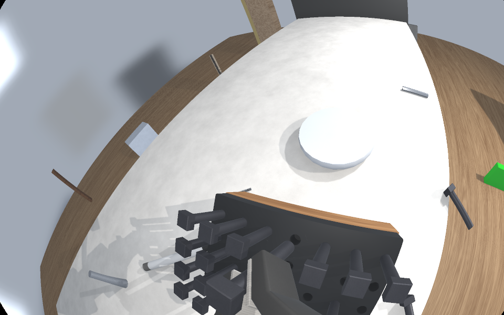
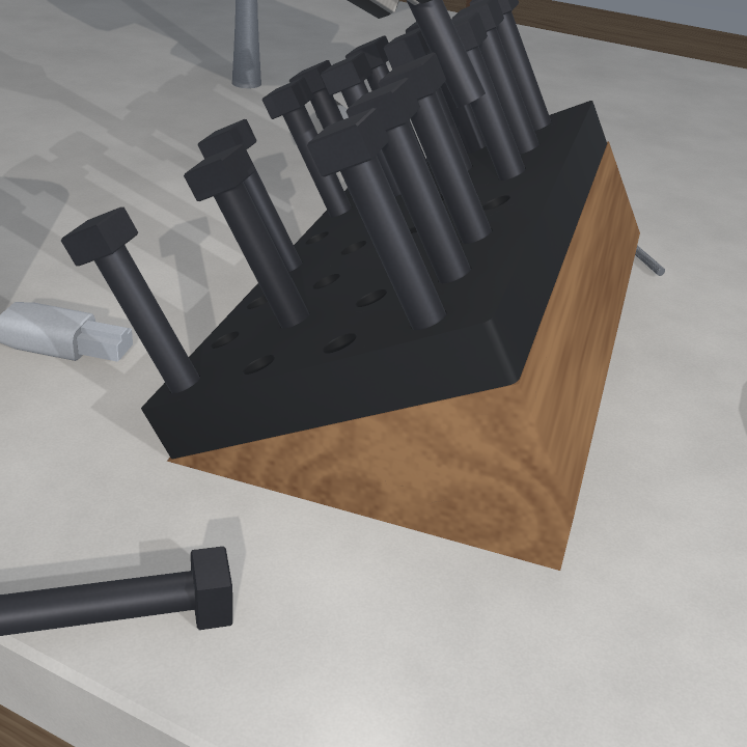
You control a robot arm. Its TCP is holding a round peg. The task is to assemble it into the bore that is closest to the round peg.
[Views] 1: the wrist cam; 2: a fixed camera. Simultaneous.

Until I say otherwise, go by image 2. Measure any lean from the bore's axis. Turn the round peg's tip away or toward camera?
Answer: away
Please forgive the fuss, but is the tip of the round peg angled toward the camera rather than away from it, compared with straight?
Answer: Yes
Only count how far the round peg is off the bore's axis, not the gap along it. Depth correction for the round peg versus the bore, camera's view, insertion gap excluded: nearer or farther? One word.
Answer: farther
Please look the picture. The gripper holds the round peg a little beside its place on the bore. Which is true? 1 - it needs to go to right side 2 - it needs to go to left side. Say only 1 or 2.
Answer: 2
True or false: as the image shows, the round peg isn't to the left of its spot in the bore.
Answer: True
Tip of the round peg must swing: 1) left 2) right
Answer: 1
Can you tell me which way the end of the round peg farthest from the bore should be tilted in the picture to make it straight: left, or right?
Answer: Right
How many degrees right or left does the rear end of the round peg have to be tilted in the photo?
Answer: 4° right.
